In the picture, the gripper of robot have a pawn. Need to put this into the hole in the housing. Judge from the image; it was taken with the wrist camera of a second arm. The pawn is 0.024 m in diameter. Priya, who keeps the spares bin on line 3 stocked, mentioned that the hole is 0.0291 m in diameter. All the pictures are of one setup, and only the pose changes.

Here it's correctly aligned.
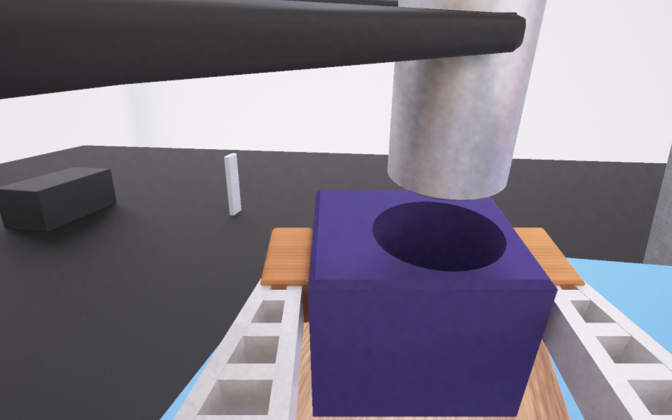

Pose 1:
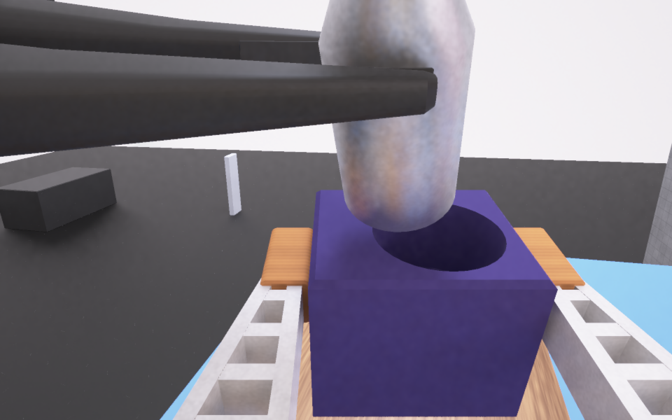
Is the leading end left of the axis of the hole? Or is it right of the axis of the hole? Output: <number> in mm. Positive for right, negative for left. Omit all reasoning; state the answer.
-9.4
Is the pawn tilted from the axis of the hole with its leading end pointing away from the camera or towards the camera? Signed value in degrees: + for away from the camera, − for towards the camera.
21
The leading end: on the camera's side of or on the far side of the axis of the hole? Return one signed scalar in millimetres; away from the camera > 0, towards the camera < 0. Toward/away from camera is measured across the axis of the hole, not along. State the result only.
0.7
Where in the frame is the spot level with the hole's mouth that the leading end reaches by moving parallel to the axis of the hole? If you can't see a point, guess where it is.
(395, 225)

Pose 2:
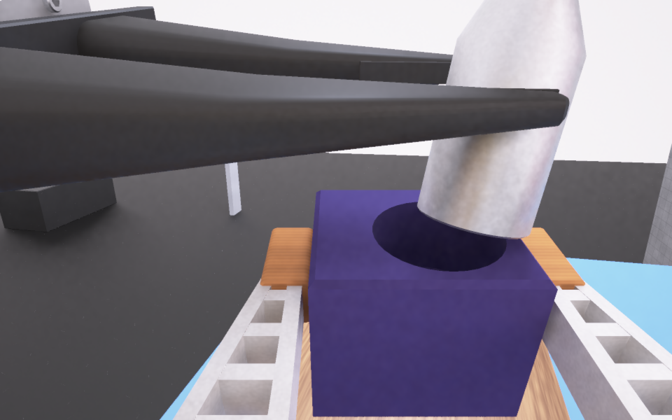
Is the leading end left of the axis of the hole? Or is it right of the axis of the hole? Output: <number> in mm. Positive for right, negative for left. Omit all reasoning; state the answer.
6.6
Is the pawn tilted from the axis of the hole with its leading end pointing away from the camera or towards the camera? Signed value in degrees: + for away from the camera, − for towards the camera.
-16
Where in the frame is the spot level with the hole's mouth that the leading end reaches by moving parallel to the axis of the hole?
(468, 233)

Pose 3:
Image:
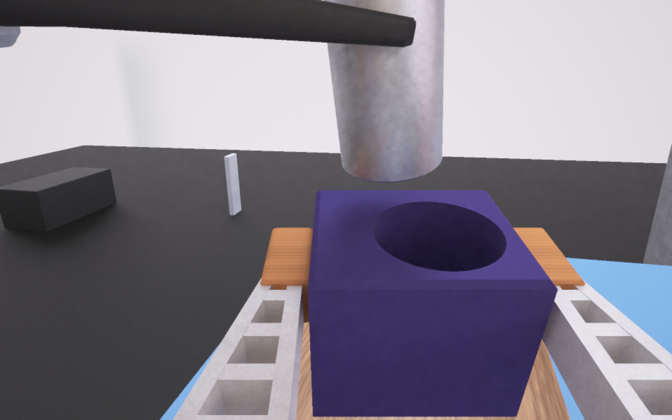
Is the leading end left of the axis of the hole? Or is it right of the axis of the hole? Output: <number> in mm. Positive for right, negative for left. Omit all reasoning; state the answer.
-12.2
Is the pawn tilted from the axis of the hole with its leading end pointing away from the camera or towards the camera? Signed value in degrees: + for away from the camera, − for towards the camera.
4
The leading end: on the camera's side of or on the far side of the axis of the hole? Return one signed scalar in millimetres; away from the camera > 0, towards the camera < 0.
12.9
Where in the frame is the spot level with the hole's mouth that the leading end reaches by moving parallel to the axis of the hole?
(388, 200)

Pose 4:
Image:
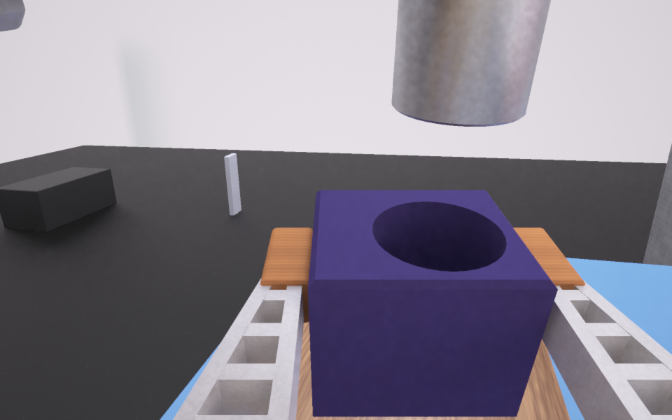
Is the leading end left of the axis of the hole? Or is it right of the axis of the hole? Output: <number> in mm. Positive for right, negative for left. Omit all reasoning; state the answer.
0.3
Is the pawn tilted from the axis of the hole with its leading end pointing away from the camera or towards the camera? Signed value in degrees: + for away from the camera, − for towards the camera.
0
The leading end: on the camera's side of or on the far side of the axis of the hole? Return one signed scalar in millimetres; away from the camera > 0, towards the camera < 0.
-2.2
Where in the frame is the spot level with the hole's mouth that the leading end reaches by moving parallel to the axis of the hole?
(438, 236)

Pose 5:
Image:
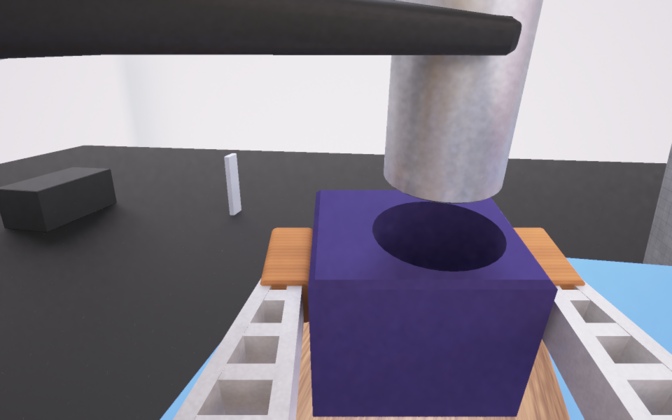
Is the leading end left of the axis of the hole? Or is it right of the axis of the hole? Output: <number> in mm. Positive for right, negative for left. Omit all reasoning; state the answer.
-0.8
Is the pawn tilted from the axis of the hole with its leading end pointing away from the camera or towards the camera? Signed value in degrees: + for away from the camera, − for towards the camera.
1
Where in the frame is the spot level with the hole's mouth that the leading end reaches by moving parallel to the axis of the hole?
(433, 231)

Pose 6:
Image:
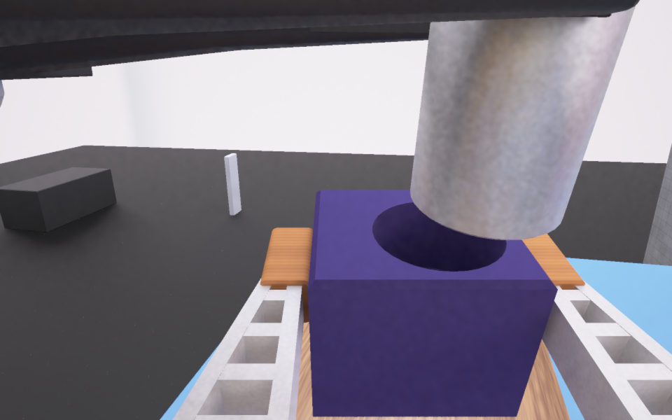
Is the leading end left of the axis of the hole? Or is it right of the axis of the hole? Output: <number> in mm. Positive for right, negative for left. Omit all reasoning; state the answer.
7.3
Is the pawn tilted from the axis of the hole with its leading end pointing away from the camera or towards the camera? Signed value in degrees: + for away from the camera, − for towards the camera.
1
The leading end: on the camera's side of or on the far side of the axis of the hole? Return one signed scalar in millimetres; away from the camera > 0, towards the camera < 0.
-16.4
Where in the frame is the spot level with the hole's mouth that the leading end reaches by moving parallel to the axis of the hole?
(467, 282)

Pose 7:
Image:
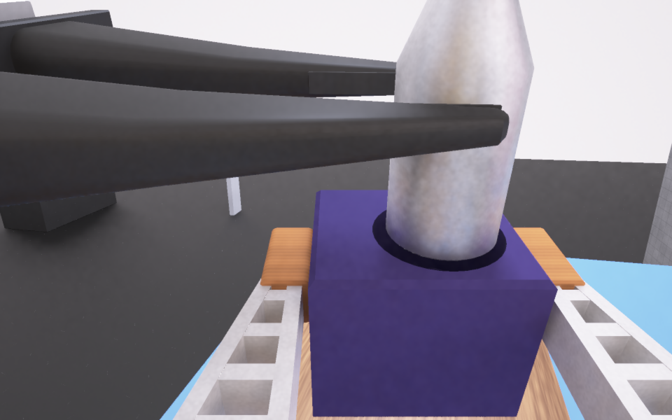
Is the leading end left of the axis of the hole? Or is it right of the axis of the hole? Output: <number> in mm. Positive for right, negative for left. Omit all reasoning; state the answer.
0.4
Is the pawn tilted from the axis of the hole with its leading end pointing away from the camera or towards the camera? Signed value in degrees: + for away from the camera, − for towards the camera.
0
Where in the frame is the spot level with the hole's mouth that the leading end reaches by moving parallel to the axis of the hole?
(439, 231)
